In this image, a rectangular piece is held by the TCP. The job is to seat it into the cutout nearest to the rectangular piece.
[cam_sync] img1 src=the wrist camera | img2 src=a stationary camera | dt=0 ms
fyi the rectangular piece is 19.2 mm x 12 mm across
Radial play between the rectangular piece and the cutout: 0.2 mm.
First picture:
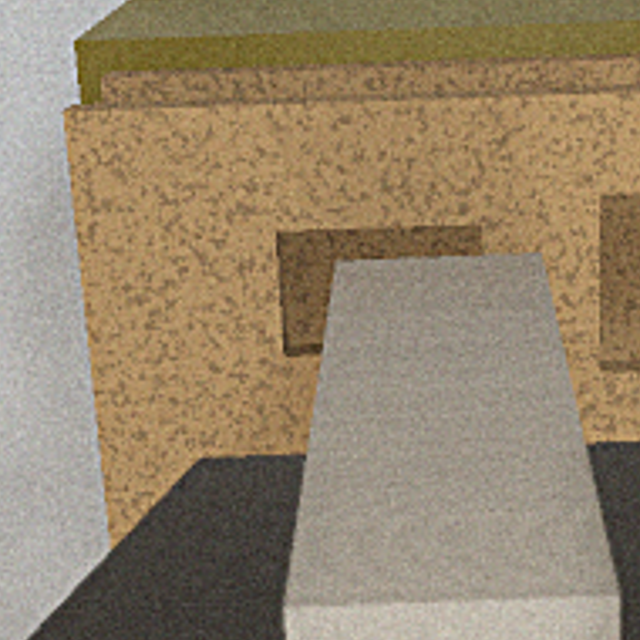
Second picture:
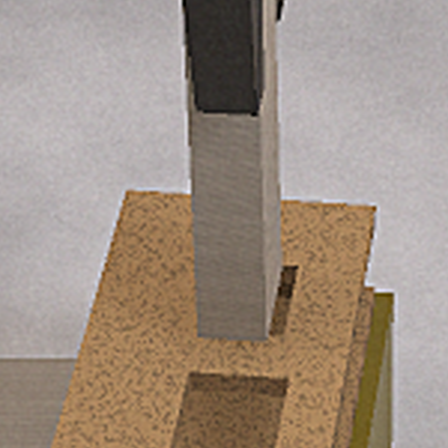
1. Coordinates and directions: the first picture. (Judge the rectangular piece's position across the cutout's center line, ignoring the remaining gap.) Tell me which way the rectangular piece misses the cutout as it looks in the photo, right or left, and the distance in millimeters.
Right, 6.1 millimeters
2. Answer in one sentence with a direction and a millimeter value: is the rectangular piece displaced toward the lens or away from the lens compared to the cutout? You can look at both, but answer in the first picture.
It is displaced 0.8 mm away from the lens.
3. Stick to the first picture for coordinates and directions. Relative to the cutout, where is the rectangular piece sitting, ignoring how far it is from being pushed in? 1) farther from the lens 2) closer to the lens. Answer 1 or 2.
1
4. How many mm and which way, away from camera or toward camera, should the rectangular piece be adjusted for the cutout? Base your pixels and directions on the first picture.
0.8 mm toward the camera.
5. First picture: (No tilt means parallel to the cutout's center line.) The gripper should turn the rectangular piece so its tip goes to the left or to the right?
So the tip goes to the right.
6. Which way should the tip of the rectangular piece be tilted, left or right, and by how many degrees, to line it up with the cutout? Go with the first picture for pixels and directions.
Right, 2.3 degrees
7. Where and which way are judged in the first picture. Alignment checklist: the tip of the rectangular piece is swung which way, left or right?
left
